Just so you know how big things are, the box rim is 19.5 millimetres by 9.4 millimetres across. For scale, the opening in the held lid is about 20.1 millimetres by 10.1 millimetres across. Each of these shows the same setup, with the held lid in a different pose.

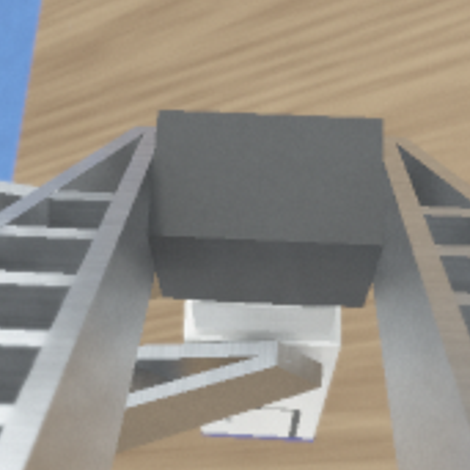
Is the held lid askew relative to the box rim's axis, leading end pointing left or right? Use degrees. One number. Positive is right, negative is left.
0.1

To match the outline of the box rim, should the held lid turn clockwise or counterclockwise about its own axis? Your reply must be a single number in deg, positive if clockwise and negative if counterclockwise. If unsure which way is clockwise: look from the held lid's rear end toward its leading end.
0.0

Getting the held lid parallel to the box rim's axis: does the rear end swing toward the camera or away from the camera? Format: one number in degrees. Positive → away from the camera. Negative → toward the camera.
0.2

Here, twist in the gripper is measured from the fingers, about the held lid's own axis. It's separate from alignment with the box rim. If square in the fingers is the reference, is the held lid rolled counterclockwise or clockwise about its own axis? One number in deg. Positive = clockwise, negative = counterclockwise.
0.0

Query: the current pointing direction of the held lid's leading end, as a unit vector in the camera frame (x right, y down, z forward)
[0.04, 0.39, 0.92]

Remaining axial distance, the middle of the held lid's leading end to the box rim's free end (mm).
11.4 mm

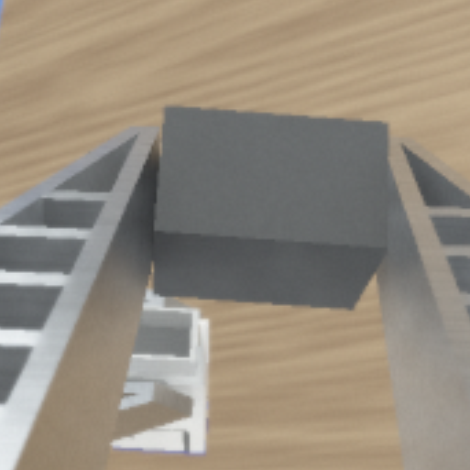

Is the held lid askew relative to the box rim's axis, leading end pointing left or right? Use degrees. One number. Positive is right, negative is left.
-2.7

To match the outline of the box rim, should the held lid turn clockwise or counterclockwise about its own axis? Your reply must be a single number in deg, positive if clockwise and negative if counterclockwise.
0.0

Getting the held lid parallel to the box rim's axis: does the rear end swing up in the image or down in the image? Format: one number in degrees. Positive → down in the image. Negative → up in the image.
-0.1

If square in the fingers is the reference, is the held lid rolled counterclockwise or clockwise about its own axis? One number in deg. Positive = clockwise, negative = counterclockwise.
0.0

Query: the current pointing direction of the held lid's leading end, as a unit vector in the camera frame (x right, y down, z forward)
[-0.05, 0.40, 0.92]

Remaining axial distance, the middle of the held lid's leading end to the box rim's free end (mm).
58.7 mm

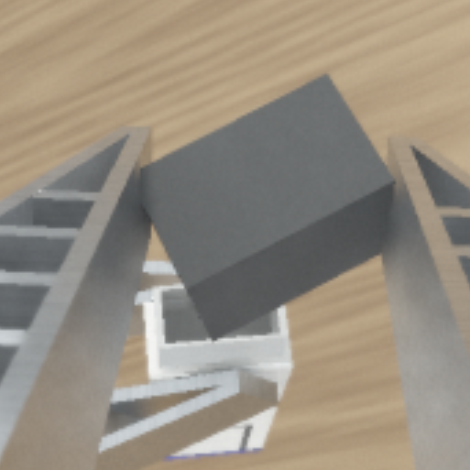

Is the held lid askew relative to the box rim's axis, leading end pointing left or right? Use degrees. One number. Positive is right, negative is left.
8.1

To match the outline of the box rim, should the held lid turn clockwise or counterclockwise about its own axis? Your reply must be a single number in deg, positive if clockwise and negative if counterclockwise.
20.8

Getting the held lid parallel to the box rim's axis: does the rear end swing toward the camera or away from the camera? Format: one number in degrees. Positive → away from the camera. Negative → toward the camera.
2.4

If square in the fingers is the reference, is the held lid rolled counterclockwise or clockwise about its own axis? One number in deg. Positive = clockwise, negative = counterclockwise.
-30.0

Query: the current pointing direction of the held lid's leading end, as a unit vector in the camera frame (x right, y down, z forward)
[0.13, 0.38, 0.92]

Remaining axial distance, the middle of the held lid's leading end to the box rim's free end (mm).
27.1 mm

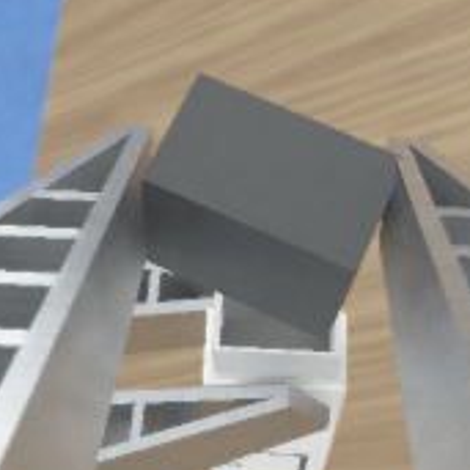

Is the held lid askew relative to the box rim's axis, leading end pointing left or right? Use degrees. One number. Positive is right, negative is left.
-4.4

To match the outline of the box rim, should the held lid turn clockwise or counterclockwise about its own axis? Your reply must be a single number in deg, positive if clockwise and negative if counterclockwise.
-21.0

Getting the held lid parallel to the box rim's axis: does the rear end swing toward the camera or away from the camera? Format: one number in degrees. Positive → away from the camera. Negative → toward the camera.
0.2

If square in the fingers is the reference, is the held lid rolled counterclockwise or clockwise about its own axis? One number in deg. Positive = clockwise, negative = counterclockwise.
21.1

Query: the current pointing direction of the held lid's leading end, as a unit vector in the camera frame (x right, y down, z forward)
[-0.04, 0.44, 0.90]

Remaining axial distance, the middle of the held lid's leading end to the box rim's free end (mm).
29.9 mm

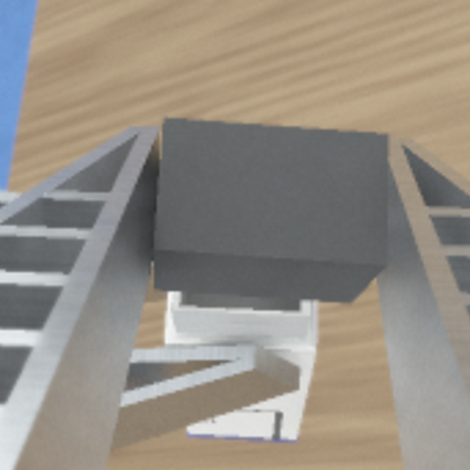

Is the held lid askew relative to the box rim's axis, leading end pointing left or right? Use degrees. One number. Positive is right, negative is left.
-4.5

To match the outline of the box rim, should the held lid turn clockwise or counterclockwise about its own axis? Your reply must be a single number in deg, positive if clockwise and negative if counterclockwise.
0.0

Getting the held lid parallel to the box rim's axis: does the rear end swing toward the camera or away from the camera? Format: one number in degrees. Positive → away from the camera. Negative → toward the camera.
6.7

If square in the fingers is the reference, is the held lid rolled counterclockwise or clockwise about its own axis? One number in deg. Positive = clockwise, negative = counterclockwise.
0.3

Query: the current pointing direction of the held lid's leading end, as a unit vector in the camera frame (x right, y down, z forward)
[-0.04, 0.29, 0.96]

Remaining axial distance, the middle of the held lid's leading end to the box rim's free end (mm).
15.8 mm

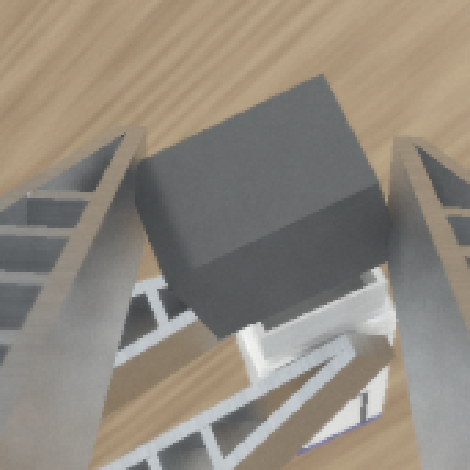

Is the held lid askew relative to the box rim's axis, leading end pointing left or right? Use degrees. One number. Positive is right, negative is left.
8.8

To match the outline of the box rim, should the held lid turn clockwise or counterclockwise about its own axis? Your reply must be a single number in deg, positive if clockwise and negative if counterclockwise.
-2.2

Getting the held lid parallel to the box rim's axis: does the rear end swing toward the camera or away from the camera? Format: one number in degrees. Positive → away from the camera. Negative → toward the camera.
-1.1

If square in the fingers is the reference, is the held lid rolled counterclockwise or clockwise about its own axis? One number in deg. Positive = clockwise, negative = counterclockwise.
-24.8

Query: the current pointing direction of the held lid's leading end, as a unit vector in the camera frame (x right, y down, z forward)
[0.26, 0.40, 0.88]

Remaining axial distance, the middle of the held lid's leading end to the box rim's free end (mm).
16.5 mm

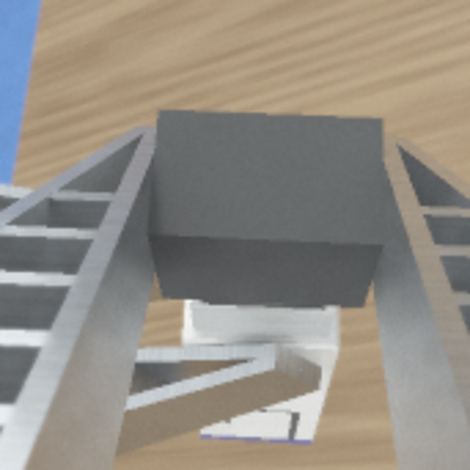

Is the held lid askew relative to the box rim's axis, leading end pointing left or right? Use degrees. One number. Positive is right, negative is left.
0.0

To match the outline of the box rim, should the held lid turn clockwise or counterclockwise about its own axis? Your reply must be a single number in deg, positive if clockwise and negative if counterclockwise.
0.0

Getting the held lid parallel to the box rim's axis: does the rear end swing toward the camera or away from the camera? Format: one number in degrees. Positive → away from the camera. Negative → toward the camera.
0.0

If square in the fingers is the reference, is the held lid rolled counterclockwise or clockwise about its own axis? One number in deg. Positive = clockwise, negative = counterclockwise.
0.0

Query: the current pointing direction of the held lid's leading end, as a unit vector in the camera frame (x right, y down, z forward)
[0.04, 0.40, 0.92]

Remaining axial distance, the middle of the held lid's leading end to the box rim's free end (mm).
12.0 mm

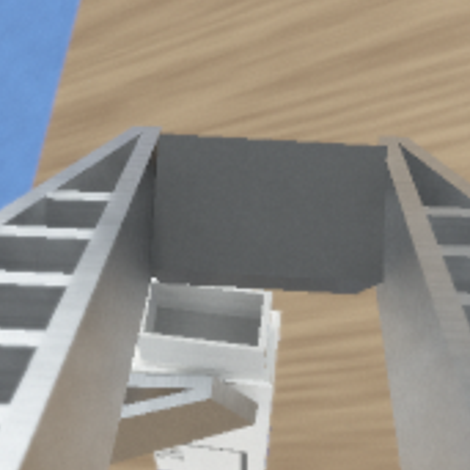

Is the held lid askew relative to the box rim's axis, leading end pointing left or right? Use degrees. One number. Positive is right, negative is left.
-1.1

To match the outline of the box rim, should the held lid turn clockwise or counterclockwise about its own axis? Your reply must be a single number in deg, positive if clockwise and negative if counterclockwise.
4.3

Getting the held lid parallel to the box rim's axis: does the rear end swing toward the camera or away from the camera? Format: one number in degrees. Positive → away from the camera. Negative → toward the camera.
17.9

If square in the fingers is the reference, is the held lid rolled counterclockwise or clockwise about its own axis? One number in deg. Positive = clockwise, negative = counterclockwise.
0.4

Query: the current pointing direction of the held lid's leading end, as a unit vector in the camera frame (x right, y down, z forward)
[0.01, 0.16, 0.99]

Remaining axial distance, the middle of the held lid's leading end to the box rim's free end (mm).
26.9 mm
